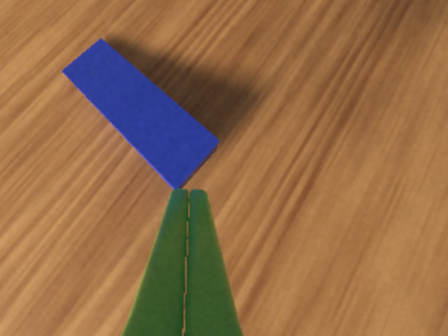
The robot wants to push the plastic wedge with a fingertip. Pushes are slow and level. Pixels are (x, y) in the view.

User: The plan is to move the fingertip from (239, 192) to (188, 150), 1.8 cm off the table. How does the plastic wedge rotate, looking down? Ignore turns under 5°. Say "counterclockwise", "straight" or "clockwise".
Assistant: straight
